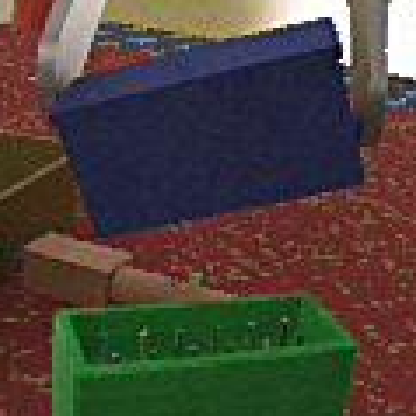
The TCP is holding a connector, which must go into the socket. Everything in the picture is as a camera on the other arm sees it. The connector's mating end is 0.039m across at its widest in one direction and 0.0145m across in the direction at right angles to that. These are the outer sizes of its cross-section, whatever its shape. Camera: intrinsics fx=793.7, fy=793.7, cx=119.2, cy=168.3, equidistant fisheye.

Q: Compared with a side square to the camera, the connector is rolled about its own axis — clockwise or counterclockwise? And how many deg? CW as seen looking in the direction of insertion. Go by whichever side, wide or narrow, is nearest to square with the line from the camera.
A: 9° clockwise
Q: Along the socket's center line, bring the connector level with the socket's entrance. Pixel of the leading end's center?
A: (216, 316)
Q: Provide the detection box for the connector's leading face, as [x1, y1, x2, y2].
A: [97, 142, 366, 240]
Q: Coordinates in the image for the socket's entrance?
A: (206, 328)
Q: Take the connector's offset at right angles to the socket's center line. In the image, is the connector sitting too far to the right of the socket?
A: Yes
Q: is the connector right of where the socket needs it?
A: yes
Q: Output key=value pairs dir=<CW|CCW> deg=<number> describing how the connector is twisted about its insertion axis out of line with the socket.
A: dir=CW deg=24
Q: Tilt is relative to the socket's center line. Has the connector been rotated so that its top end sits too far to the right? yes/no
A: no
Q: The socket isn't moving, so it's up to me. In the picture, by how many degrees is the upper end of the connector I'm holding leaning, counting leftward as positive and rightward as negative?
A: 19°
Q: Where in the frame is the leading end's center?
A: (230, 190)
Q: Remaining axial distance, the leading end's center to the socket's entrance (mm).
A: 20.8 mm
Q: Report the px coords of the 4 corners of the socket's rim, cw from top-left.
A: (67, 314), (301, 296), (343, 339), (87, 365)
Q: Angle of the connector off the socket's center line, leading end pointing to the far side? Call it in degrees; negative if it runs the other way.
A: 8
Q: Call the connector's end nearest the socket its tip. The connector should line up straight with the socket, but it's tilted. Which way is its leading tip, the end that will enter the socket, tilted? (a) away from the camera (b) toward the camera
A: a
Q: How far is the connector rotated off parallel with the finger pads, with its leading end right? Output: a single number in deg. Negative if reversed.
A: 19
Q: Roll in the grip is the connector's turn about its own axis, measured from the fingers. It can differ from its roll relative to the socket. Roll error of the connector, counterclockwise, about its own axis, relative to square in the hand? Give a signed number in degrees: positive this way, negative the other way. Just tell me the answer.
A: 1
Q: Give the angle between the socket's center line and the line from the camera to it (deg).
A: 62
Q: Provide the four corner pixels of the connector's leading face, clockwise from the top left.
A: (114, 194), (355, 142), (366, 184), (97, 240)
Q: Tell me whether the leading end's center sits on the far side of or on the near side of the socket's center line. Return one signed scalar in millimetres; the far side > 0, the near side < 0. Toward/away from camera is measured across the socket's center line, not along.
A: 4.5
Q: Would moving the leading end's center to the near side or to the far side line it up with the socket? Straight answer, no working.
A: Near side
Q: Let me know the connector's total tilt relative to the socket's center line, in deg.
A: 21
